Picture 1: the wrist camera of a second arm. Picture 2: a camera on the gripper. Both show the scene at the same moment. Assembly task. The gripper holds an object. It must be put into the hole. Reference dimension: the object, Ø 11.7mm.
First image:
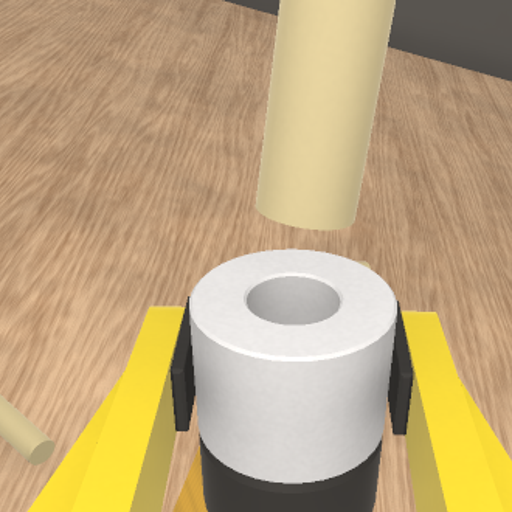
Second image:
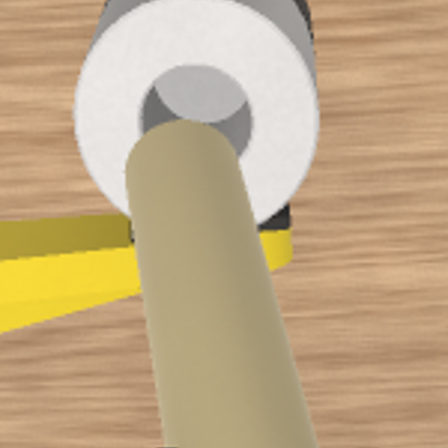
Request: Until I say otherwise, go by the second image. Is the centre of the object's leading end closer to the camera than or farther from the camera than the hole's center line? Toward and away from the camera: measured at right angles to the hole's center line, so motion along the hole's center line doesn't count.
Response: farther
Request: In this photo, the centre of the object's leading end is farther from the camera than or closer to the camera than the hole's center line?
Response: farther
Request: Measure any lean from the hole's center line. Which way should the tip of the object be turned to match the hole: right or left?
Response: Right
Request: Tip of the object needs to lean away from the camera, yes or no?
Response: Yes
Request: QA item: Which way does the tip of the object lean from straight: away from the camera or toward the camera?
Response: The tip leans 5° toward the camera.
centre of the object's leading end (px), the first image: [305, 212]
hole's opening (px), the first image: [293, 297]
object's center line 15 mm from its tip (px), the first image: [326, 77]
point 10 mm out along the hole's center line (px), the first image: [294, 226]
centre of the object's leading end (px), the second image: [182, 175]
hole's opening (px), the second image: [196, 123]
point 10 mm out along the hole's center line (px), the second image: [192, 155]
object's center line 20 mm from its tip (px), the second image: [203, 274]
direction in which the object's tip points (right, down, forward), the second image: [-0.15, -0.66, 0.74]
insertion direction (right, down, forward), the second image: [0.00, -0.58, 0.82]
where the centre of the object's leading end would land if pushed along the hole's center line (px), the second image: [188, 135]
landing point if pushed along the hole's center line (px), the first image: [302, 302]
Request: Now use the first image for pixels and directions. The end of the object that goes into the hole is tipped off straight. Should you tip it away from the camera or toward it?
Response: away
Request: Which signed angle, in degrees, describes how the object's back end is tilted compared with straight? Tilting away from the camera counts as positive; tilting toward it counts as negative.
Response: +8°
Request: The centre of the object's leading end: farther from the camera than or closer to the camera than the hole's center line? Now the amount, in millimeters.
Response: 1 mm closer
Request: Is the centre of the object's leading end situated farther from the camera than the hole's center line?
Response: no
